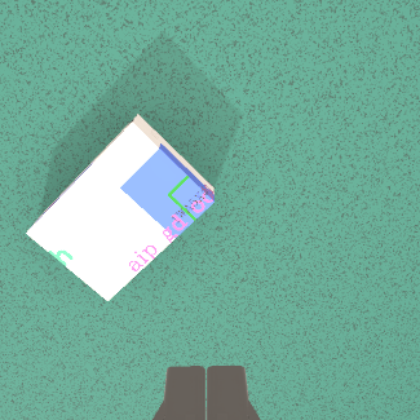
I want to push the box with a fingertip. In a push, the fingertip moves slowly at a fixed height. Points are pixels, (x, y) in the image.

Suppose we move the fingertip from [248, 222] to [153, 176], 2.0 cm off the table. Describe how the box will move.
It slides, and turns counterclockwise by about 35° (seen from above).
